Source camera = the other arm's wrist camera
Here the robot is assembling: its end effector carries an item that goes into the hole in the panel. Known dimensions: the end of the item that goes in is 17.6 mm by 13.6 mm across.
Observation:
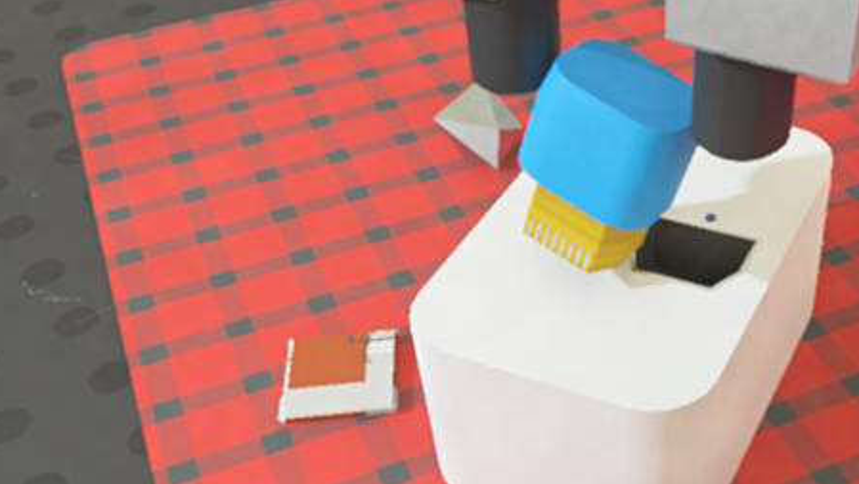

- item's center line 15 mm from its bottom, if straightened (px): (570,157)
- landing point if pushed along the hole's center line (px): (577,259)
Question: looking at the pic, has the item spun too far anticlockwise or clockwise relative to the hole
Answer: clockwise
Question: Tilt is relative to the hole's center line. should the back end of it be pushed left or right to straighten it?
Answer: left
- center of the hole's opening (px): (689,252)
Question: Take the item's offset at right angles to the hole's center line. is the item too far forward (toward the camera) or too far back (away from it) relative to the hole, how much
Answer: too far forward, 1.3 mm
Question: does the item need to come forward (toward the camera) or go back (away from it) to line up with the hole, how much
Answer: back, 1.3 mm
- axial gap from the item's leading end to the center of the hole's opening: 4.9 mm
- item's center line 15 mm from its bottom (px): (603,161)
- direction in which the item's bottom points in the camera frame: [-0.30, 0.67, 0.68]
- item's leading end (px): (575,236)
